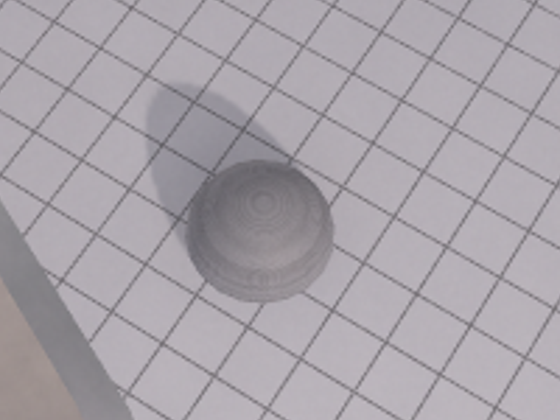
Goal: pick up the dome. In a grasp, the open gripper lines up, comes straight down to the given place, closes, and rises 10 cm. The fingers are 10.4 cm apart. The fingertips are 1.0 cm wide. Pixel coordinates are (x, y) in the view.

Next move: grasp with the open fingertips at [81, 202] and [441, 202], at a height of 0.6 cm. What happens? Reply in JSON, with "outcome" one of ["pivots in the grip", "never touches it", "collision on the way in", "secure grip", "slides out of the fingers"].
{"outcome": "secure grip"}
